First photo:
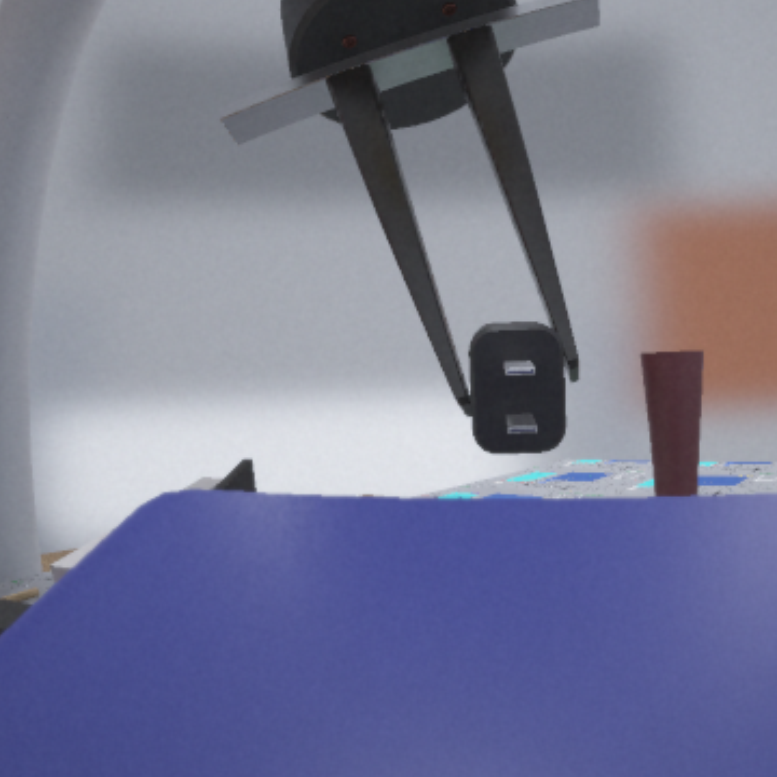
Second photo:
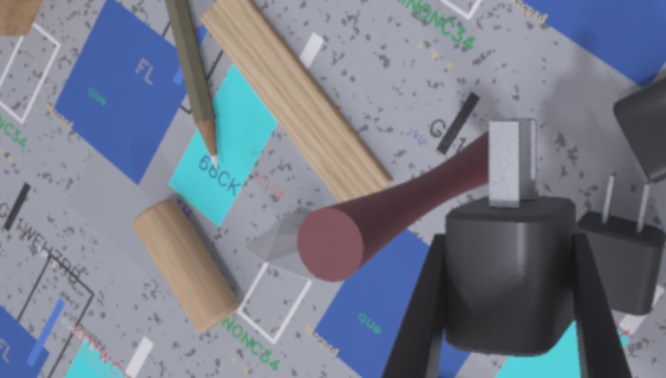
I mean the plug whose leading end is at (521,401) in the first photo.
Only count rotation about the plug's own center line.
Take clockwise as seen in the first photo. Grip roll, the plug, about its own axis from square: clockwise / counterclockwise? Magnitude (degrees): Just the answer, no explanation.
Clockwise, 16 degrees
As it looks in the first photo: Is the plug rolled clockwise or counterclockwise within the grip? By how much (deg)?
Clockwise, 16 degrees
